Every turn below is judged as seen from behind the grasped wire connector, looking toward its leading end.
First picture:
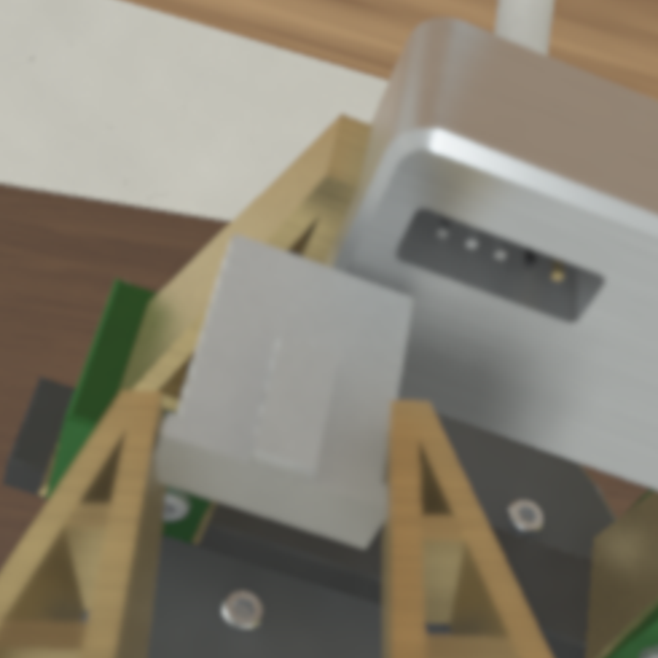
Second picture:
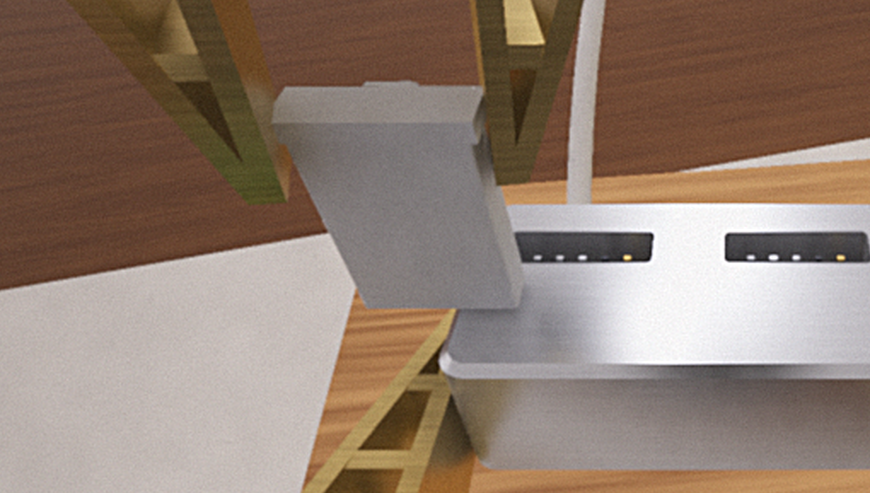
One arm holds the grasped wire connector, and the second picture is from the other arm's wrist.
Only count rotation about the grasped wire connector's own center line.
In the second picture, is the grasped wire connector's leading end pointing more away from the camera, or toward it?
away
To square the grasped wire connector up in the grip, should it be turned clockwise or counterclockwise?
counterclockwise
